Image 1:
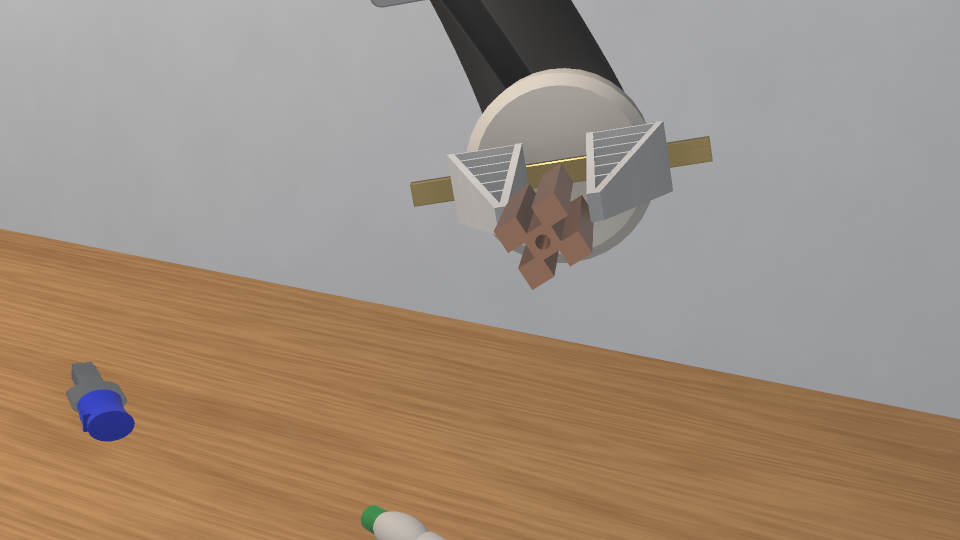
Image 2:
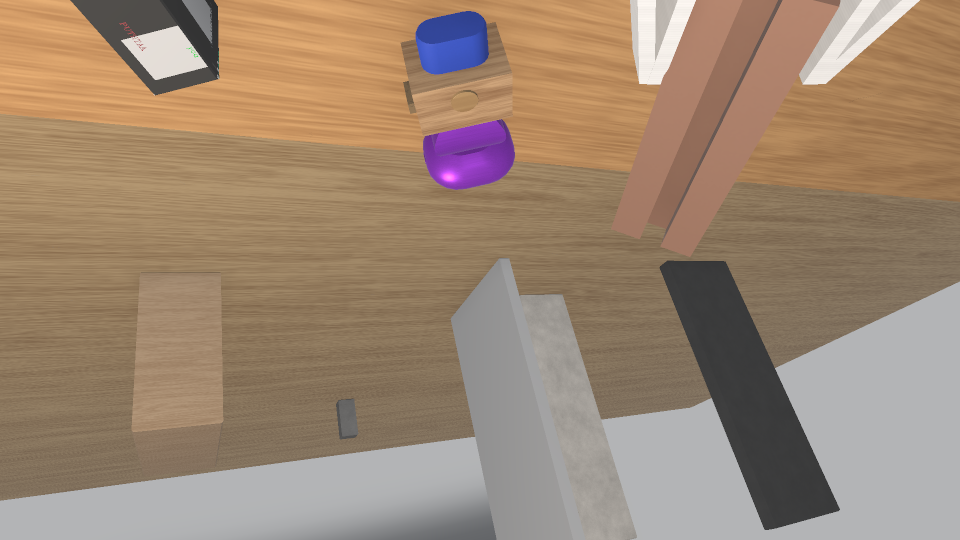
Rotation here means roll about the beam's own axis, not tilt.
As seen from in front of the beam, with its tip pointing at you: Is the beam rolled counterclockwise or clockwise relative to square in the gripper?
counterclockwise
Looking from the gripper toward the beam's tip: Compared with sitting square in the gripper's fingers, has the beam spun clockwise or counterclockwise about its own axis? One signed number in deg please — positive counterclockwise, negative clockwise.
-24
